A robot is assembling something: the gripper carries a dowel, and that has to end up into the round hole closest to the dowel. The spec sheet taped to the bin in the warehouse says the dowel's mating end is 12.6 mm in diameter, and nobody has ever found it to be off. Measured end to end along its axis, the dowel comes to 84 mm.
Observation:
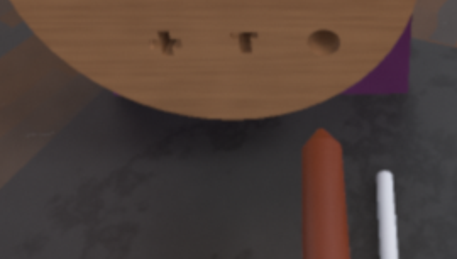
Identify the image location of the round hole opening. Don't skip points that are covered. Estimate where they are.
(323, 42)

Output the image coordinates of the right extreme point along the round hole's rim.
(340, 43)

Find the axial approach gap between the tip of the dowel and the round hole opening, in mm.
41

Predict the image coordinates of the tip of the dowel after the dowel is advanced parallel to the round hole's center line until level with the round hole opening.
(327, 47)

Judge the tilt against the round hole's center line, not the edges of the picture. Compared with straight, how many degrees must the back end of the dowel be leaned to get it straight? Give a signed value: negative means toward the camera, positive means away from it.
-2°

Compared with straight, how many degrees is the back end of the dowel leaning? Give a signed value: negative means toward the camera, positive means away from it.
+2°

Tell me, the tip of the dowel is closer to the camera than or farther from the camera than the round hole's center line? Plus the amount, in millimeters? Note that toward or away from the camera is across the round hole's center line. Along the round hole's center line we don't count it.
2 mm farther

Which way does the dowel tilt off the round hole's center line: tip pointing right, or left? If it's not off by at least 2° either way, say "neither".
left

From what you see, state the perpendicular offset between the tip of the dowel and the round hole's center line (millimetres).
3

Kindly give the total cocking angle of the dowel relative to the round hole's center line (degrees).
6
